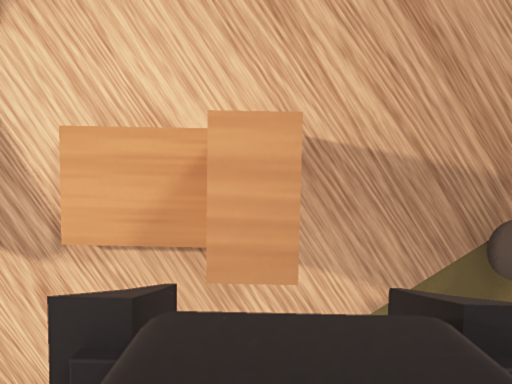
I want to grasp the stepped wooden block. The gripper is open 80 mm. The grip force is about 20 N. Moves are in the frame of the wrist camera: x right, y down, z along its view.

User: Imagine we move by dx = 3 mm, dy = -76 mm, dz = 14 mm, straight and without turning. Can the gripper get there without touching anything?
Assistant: Yes

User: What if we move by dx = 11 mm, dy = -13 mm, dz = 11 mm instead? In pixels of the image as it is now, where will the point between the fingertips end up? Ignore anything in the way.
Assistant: (307, 265)
